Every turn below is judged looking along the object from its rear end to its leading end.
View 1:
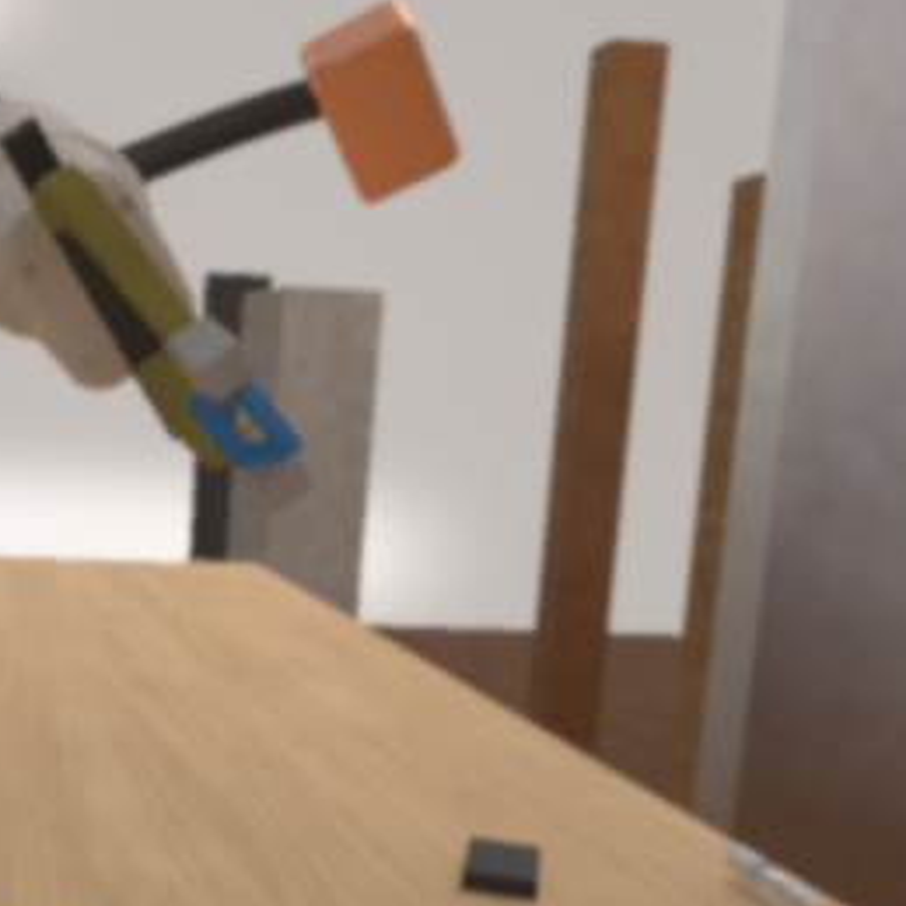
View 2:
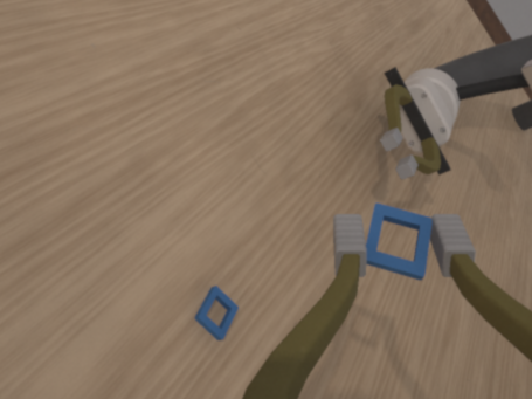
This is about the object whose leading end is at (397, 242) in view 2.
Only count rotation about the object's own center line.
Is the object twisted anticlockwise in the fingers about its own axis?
No
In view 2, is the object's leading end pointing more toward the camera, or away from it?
Away
